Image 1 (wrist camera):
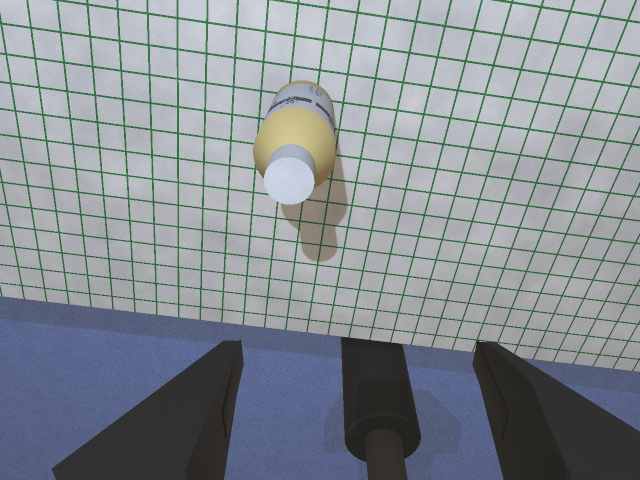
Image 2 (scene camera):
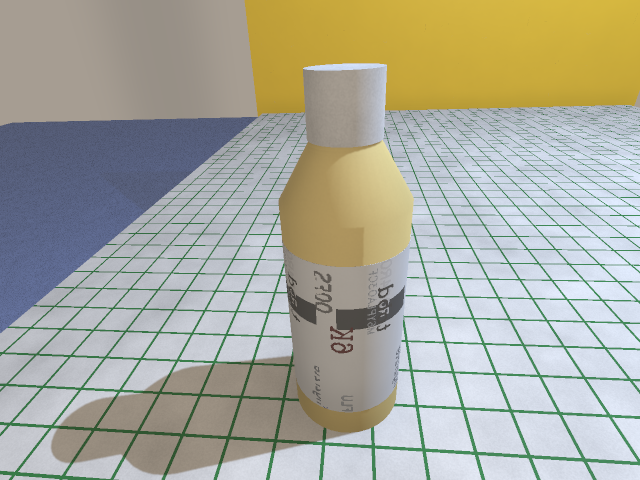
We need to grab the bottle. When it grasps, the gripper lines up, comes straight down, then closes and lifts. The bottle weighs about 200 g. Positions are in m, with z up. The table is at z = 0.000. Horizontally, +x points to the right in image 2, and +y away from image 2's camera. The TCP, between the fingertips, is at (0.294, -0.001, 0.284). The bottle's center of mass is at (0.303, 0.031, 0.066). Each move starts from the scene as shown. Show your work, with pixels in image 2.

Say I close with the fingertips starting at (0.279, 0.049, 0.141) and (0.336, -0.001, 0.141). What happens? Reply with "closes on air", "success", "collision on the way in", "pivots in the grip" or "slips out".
Open fingertips: (281, 109) and (471, 133)
Their height above the table: 0.141 m
Way in: clear.
The fingers overlap it by 0.016 m from their tips.
Width at the pads: 0.028 m
Once gripped, the pads press on it head-on.
Weight: about 200 g
Center of mass: (345, 286), 0.002 m horizontally from the middle of where it's gripped
The pads can hold that.
Answer: success

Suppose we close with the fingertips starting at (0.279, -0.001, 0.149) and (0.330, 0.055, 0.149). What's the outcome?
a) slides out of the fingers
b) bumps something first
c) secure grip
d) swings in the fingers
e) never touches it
Open fingertips: (263, 111) and (408, 81)
Their height above the table: 0.149 m
Way in: clear.
The fingers overlap it by 0.008 m from their tips.
Width at the pads: 0.027 m
Once gripped, the pads press on it head-on.
Weight: about 200 g
Center of mass: (345, 286), 0.004 m horizontally from the middle of where it's gripped
The pads can hold that.
Answer: c

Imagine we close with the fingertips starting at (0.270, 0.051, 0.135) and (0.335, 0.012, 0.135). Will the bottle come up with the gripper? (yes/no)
Open fingertips: (263, 125) and (452, 143)
Their height above the table: 0.135 m
Way in: clear.
The fingers overlap it by 0.022 m from their tips.
Width at the pads: 0.027 m
Once gripped, the pads press on it head-on.
Weight: about 200 g
Center of mass: (345, 286), 0.001 m horizontally from the middle of where it's gripped
The pads can hold that.
Answer: yes

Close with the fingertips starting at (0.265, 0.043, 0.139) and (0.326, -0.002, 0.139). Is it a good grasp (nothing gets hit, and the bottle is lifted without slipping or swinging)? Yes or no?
Open fingertips: (246, 119) and (437, 142)
Their height above the table: 0.139 m
Way in: clear.
The fingers overlap it by 0.018 m from their tips.
Width at the pads: 0.026 m
Once gripped, the pads press on it about 10° from head-on.
Weight: about 200 g
Center of mass: (345, 286), 0.011 m horizontally from the middle of where it's gripped
The pads can hold that.
Answer: Yes

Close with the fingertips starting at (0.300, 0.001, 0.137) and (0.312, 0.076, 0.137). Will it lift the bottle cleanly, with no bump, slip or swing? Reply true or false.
Open fingertips: (343, 148) and (358, 104)
Their height above the table: 0.137 m
Way in: clear.
The fingers overlap it by 0.019 m from their tips.
Width at the pads: 0.028 m
Once gripped, the pads press on it head-on.
Weight: about 200 g
Center of mass: (345, 286), 0.002 m horizontally from the middle of where it's gripped
The pads can hold that.
Answer: true

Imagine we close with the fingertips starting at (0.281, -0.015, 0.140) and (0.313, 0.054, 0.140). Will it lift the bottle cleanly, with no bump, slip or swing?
Open fingertips: (270, 157) and (366, 105)
Their height above the table: 0.140 m
Way in: clear.
The fingers overlap it by 0.017 m from their tips.
Width at the pads: 0.029 m
Once gripped, the pads press on it head-on.
Weight: about 200 g
Center of mass: (345, 286), 0.001 m horizontally from the middle of where it's gripped
The pads can hold that.
Answer: Yes.
